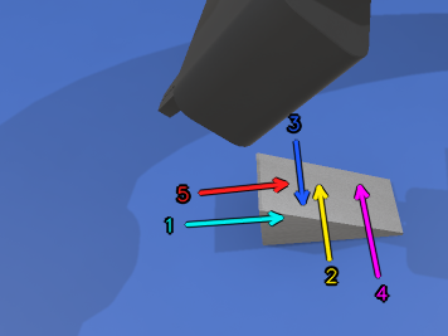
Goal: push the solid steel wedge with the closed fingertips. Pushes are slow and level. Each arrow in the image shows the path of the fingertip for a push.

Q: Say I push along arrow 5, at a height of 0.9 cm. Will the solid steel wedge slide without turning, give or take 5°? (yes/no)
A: no
